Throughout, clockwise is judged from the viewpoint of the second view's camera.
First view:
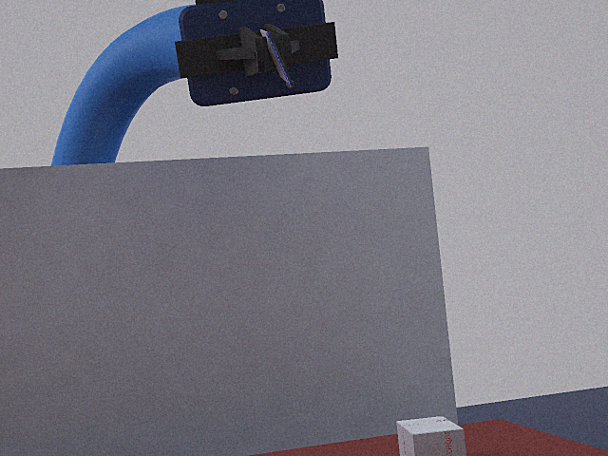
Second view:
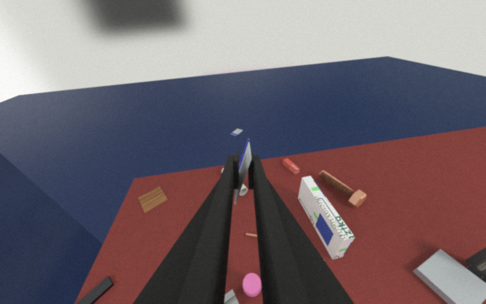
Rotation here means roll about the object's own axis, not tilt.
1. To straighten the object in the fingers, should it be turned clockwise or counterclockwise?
Counterclockwise
